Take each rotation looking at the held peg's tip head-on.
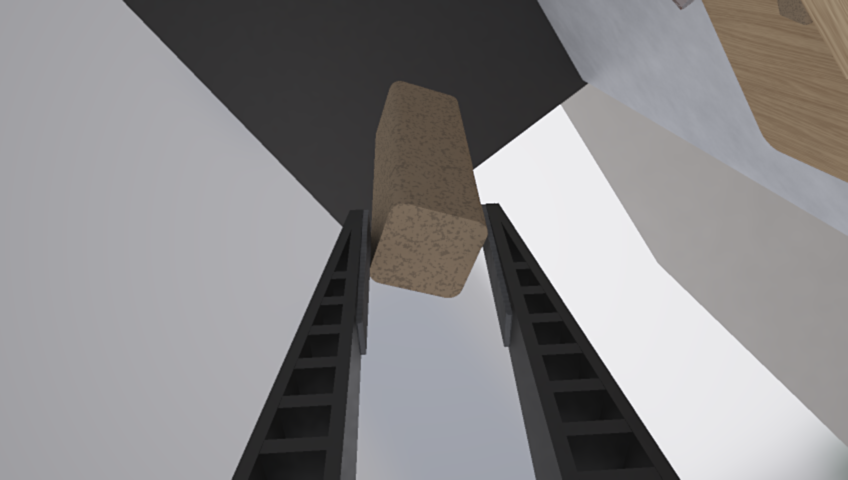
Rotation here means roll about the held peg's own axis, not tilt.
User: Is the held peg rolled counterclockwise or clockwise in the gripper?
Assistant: Counterclockwise
